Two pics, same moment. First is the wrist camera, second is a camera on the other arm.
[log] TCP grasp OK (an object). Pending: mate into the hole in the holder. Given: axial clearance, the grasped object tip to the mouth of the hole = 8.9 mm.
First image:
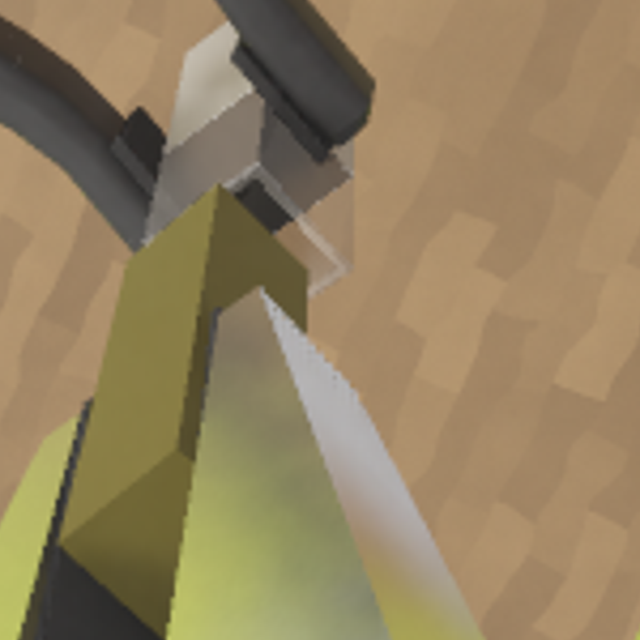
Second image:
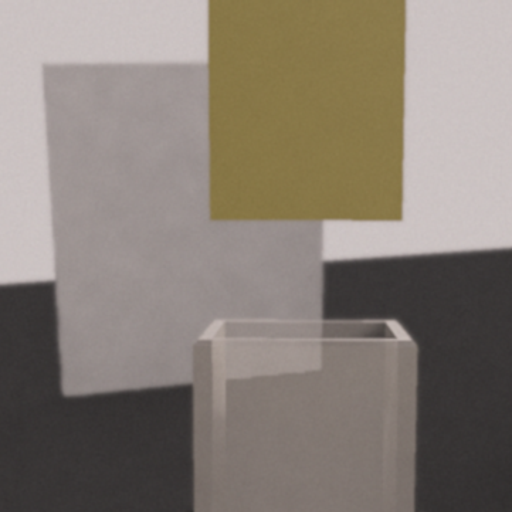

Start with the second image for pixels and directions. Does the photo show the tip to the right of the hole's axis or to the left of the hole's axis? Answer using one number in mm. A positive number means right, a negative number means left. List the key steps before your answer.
Tip at (300, 219), hole at (305, 329)
Gap along the axis ≈ 8.9 mm
Pushed straight in, it lands at (299, 335)
Its miss has a component of 5.5 px left
Scale that way ≈ 12.6 px/mm
Offset = 5.5 / 12.6 = 0.4 mm
Answer: -0.4

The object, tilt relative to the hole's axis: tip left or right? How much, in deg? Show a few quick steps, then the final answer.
Tip at (300, 219)
10 mm back along its center line: (300, 84)
If it were straight, that would be at (300, 84)
The difference has a component of 0.3 px left
At about 13.38 px/mm, that's 0.3 / 13.38 = 0.0 mm
Its tail end leans asin(0.0 / 10) = 0° that way
Answer: 0°

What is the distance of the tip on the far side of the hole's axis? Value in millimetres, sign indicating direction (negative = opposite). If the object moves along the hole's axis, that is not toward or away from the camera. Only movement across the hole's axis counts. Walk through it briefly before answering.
The second image: tip at (300, 219), hole at (305, 329)
The first image: tip at (217, 265), hole at (247, 258)
Let g be the gap along the axis, d the offset away from the second image's camera, and s the offset to the right in the second image
s ≈ -0.4 mm
In the second image it looks 8.3 mm out along the axis: 0.99 g + 0.1 d = 8.3
In the first image it looks -3.1 mm across the axis (right is positive): 0.72 d - 0.7 s = -3.1
Solving: g = 8.9 mm, d = -4.7 mm
Answer: -4.7

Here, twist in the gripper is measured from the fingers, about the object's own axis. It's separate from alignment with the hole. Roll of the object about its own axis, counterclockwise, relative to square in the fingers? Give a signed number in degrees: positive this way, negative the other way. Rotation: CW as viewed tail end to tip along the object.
+4

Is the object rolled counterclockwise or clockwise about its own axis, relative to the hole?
counterclockwise

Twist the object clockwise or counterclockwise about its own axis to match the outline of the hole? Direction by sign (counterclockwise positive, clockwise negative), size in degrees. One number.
-4
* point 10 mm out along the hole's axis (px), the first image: (242, 304)
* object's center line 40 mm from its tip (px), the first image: (184, 491)
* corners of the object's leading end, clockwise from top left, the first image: (127, 260), (218, 182), (309, 269), (216, 345)
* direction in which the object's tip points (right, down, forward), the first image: [0.10, -0.30, 0.95]
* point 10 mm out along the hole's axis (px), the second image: (305, 204)
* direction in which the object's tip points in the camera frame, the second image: [0.00, 0.99, 0.16]
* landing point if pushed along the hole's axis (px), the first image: (223, 226)

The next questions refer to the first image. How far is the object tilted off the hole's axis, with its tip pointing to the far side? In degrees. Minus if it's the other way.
0

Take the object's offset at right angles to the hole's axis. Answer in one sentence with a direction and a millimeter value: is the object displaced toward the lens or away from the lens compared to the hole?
It is displaced 3.6 mm toward the lens.

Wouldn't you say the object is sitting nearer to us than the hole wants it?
Yes
